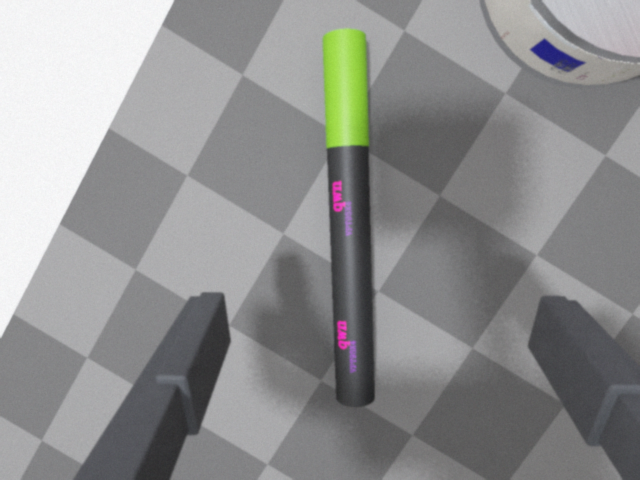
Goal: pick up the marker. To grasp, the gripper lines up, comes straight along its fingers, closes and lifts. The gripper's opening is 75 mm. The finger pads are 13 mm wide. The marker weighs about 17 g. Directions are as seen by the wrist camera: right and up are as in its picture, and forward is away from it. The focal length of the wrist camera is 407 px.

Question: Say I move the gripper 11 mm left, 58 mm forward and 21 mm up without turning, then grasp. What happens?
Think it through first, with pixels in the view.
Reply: Open fingertips: (232, 236) and (424, 237)
Their height above the table: 8 mm
Way in: clear.
The fingers overlap it by 11 mm from their tips.
Width at the pads: 15 mm
Once gripped, the pads press on it about 5° from head-on.
Weight: about 17 g
Center of mass: (350, 225)
The pads can hold that.
Answer: It's held firmly, and lifts cleanly.

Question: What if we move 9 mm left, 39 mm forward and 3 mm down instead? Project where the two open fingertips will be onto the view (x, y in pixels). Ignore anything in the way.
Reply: (228, 305) and (447, 307)

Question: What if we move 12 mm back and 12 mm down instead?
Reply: (216, 380) and (561, 387)
